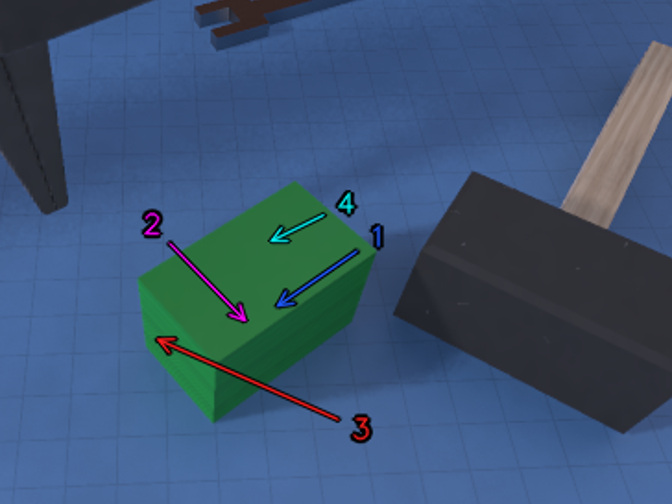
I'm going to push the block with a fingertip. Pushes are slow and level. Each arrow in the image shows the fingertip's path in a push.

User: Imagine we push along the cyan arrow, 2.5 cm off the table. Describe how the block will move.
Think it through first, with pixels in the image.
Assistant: The push goes from (323, 215) to (271, 240).
In the image, it goes mostly left.
The center of mass is at (254, 301).
The push's line passes above the center of mass.
Pushing left, above the center of mass, turns it counterclockwise.
Answer: It slides, and turns counterclockwise by about 15° (seen from above).
